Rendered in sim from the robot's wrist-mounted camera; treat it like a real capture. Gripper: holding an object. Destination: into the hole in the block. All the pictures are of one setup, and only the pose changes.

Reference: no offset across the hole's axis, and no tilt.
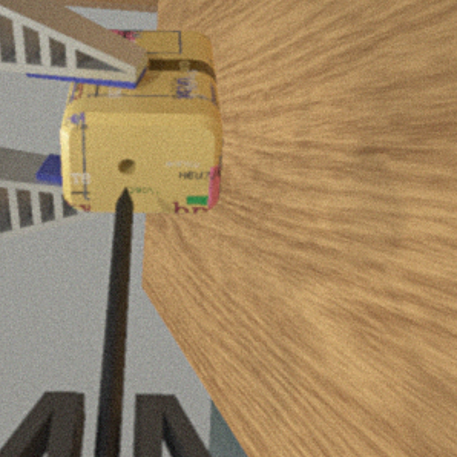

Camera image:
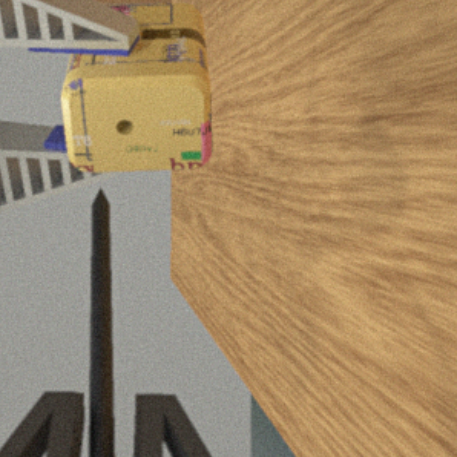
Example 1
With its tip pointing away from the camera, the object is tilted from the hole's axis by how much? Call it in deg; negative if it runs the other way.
1
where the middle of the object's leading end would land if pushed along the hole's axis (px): (107, 128)
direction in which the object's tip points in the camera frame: [-0.05, -0.46, 0.89]

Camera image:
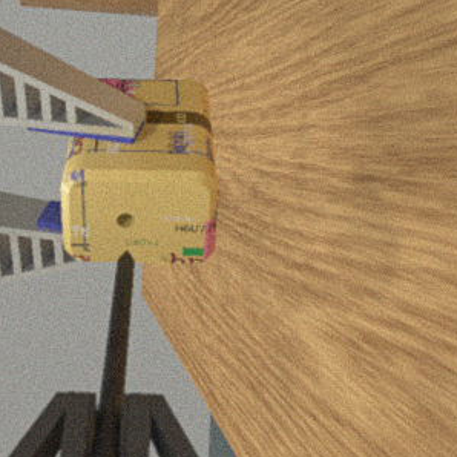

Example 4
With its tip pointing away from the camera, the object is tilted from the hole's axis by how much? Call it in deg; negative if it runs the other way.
16
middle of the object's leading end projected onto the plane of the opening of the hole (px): (128, 223)
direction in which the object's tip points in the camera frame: [0.02, -0.21, 0.98]
